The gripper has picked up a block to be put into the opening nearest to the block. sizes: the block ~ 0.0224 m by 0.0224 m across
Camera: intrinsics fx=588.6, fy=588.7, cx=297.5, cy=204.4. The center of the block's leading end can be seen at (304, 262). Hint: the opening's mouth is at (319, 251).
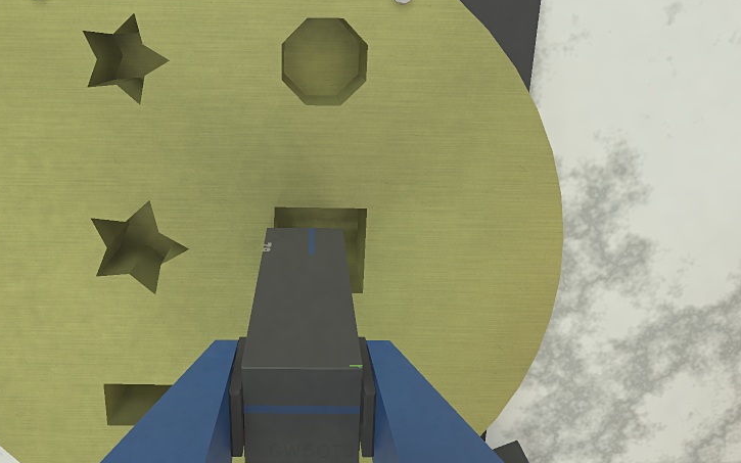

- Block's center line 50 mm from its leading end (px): (302, 355)
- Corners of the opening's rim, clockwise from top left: (274, 207), (367, 208), (362, 293), (274, 291)
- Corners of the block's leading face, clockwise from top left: (267, 227), (342, 227), (340, 295), (268, 294)
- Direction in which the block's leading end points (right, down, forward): [0.02, -0.32, 0.95]
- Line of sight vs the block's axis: 24.5 deg
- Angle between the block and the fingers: 2.1 deg
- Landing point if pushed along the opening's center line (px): (304, 257)
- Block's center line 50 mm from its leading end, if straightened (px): (305, 348)
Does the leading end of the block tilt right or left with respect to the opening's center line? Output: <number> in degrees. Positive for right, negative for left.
0.7
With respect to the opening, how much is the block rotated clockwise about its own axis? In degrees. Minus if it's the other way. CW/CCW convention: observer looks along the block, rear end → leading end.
-0.9
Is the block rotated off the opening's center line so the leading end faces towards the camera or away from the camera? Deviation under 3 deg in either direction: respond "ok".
ok
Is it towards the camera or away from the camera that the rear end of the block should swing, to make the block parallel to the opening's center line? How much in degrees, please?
Towards, 2.0 deg
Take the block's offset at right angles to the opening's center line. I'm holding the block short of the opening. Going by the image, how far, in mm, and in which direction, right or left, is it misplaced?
4.7 mm, left
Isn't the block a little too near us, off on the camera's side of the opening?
No
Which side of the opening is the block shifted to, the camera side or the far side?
The far side, 2.1 mm.
